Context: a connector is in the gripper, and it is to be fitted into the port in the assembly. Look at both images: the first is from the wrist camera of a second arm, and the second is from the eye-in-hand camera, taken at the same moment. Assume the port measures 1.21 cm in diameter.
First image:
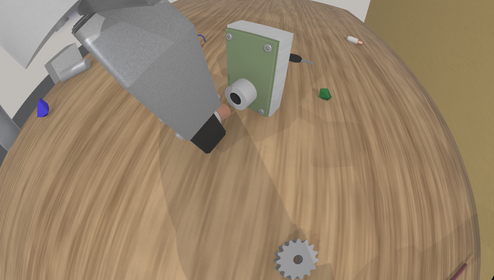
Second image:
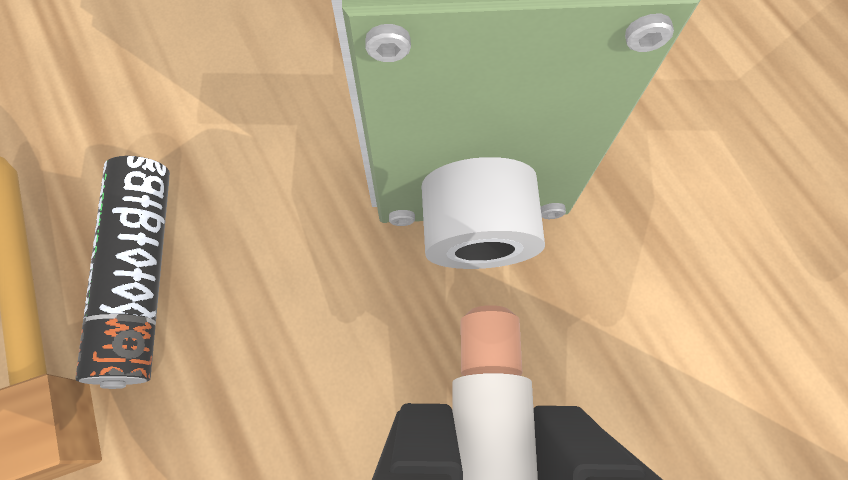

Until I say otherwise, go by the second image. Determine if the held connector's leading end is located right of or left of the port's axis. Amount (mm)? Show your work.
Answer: Tip at [489, 312], port at [484, 251]
Gap along the axis ≈ 11.7 mm
Pushed straight in, it lands at [484, 256]
Its miss has a component of 0.5 px left
Scale that way ≈ 4.93 px/mm
Offset = 0.5 / 4.93 = 0.1 mm
Answer: Left, 0.1 mm
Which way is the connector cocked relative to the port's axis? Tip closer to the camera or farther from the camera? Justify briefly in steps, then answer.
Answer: If it were straight, the connector would be seen about 78° from end-on
It's seen about 71° from end-on
Its tail end leans 78 - 71 = 7° closer to the camera, so its tip points farther from the camera
Answer: Farther
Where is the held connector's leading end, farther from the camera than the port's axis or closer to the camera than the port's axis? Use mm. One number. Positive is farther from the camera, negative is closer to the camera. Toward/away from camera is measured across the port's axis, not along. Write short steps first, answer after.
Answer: The second image: tip at [489, 312], port at [484, 251]
The first image: tip at [227, 108], port at [235, 98]
Let g be the gap along the axis, d the offset away from the second image's camera, and s the offset to the right in the second image
s ≈ -0.1 mm
In the second image it looks 12.1 mm out along the axis: 0.95 g + 0.31 d = 12.1
In the first image it looks 2.1 mm across the axis (down is positive): 0.69 d + 0.72 s = 2.1
Solving: g = 11.7 mm, d = 3.1 mm
Answer: 3.1
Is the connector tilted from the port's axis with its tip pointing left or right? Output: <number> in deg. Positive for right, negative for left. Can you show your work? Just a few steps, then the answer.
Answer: Tip at [489, 312]
20 mm back along its center line: [492, 415]
If it were straight, that would be at [498, 416]
The difference has a component of 5.8 px left
At about 5.37 px/mm, that's 5.8 / 5.37 = 1.1 mm
Its tail end leans asin(1.1 / 20) = 3° that way, so its tip points right
Answer: 3
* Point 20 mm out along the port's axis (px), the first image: [219, 111]
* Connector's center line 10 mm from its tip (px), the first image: [218, 114]
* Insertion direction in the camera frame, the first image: [0.60, -0.64, 0.48]
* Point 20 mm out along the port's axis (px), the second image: [493, 351]
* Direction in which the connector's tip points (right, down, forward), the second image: [0.02, -0.90, 0.43]
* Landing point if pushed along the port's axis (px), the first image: [235, 101]
